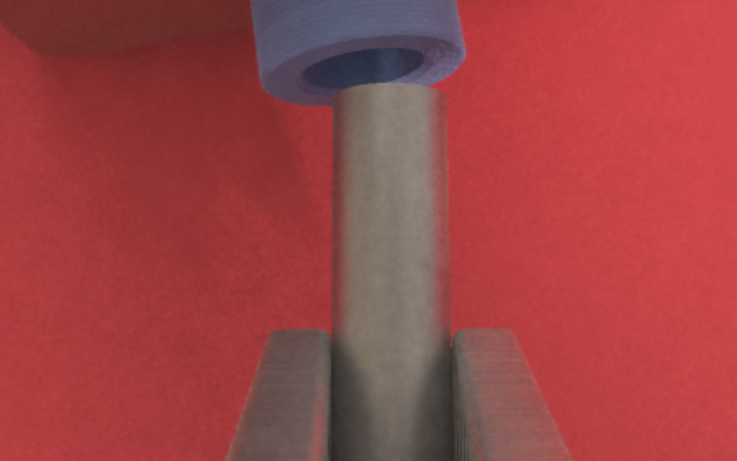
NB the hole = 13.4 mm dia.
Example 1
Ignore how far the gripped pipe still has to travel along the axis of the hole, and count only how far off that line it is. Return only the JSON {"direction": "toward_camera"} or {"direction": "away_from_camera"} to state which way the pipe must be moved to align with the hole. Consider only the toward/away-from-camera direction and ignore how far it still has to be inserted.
{"direction": "away_from_camera"}

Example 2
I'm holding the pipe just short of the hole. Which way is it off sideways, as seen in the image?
Right.

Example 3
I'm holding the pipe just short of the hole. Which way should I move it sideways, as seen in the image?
Left.

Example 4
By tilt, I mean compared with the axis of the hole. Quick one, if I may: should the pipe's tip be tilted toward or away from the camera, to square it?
Away

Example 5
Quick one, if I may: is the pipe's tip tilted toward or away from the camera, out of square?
Toward

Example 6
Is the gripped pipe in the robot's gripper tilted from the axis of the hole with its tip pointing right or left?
right

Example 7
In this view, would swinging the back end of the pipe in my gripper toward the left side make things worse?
Yes
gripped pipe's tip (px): x=389, y=98
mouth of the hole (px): x=364, y=73
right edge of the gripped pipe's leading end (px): x=446, y=97
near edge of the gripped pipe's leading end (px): x=387, y=82
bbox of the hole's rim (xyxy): [302, 50, 425, 94]
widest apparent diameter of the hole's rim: 124 px
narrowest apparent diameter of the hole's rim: 40 px
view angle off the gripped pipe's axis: 74.9°

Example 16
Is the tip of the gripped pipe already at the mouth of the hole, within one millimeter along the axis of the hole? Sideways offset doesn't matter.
no
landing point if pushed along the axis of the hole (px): x=384, y=63
